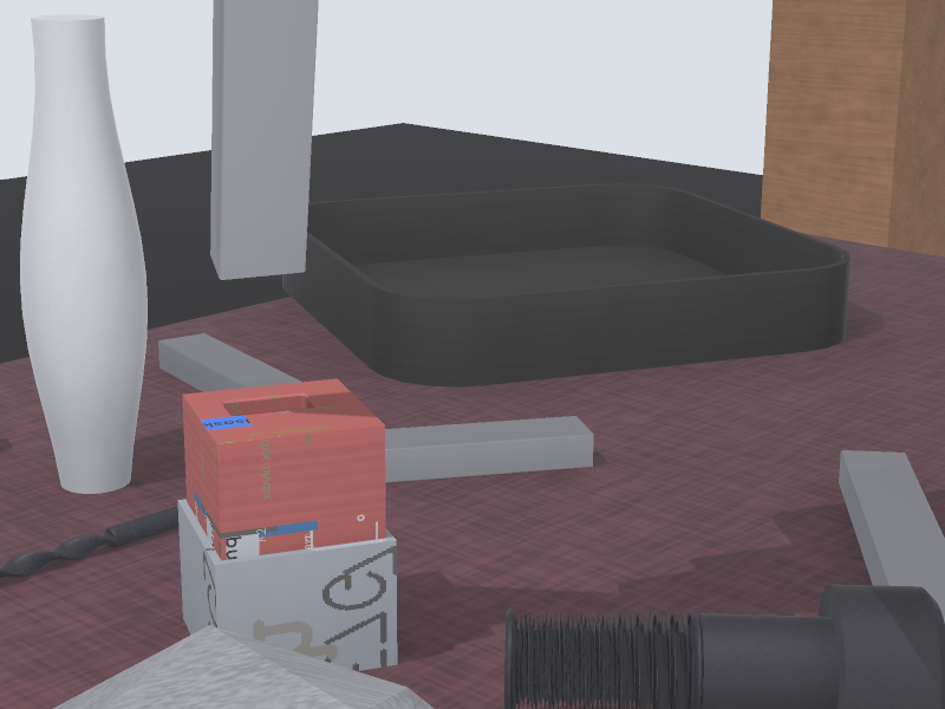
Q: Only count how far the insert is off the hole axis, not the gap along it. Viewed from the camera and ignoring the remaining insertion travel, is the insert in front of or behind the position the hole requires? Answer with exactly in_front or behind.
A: in_front
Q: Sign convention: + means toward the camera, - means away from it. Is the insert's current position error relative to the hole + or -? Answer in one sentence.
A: The error is +.
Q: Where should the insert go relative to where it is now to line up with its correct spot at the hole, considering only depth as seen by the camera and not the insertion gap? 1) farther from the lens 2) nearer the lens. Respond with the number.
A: 1
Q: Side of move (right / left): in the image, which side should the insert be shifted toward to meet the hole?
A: Right
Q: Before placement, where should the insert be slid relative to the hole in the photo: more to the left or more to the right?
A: It should be slid more to the right.
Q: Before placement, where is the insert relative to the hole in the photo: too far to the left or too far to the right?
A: It's too far to the left.
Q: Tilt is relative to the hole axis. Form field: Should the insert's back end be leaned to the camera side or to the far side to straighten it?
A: The back end should be leaned 20° to the far side.
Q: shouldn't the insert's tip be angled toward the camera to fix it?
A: yes
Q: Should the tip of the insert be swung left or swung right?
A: It should be swung right.
